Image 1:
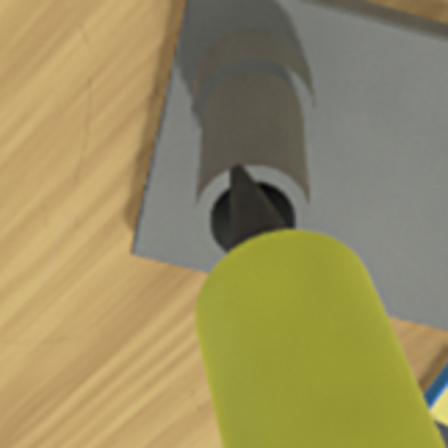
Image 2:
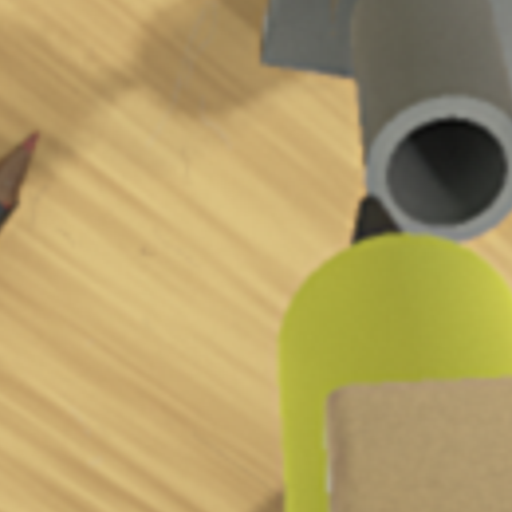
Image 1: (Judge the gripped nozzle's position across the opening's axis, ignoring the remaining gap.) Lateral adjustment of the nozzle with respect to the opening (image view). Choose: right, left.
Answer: Right
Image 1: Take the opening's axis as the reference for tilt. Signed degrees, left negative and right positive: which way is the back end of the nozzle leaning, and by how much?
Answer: +9°
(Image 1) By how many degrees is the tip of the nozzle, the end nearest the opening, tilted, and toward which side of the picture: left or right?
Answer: 9° to the left
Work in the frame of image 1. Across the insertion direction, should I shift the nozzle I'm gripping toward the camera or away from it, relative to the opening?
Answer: I should shift it away from the camera.
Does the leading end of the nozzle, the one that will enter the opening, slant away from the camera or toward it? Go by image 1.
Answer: toward
